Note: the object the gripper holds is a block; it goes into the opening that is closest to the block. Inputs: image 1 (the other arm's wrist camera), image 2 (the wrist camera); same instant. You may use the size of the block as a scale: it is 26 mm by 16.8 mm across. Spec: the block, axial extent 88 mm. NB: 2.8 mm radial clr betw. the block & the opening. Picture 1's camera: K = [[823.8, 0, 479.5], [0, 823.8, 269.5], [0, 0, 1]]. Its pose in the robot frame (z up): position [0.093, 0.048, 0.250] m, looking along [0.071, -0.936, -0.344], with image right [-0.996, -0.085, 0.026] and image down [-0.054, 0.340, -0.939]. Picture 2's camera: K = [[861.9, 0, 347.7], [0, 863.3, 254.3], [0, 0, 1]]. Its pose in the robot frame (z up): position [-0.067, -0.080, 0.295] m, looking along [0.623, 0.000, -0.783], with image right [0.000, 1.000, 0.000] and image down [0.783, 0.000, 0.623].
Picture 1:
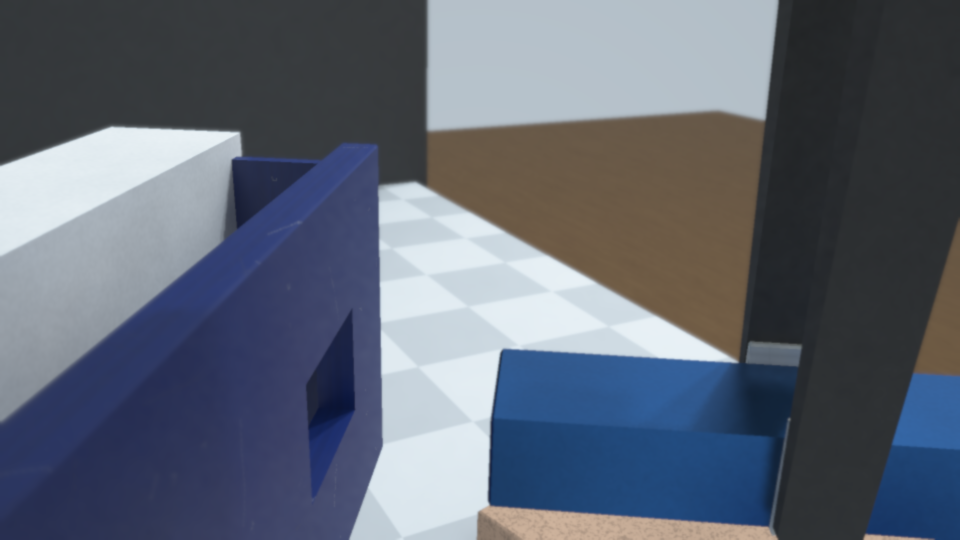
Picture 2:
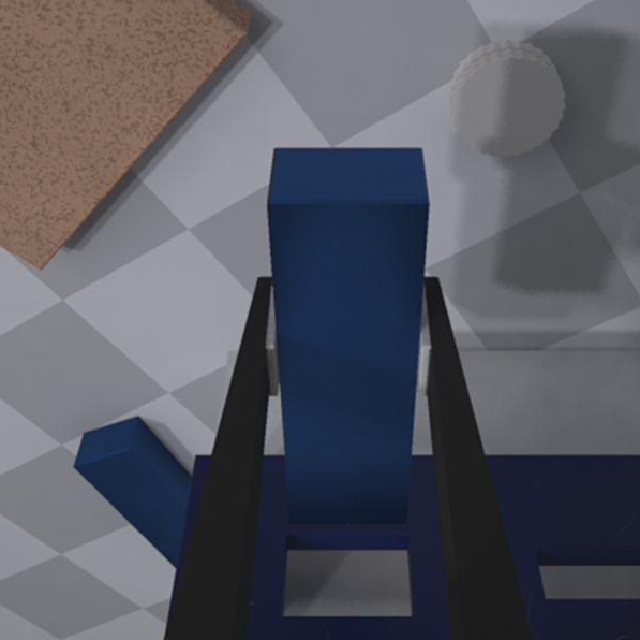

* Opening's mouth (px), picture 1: (333, 399)
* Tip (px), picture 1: (494, 422)
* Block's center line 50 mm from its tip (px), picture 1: (781, 441)
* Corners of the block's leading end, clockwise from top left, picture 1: (499, 352), (497, 424), (487, 501), (490, 419)
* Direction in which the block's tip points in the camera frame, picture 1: [-1.00, -0.05, 0.07]
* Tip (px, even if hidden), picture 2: (348, 493)
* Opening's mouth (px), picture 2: (347, 573)
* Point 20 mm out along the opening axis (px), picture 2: (347, 526)
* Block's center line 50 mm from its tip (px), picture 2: (348, 336)
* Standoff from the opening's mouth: 29.0 mm
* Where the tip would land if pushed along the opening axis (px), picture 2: (348, 564)
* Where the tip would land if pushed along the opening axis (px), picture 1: (333, 411)
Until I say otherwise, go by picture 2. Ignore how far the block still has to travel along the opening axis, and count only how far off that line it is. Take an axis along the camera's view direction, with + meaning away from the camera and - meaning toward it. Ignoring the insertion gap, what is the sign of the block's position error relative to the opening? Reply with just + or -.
+
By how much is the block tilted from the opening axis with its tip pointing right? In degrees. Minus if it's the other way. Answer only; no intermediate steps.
0
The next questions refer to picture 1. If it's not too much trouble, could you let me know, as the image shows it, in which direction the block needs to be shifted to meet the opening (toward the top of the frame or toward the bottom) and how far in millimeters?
Toward the top of the frame, 2.2 mm
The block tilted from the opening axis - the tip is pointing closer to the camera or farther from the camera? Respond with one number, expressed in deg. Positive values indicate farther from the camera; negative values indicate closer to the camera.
0
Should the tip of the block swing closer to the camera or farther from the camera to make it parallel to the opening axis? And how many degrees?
0°
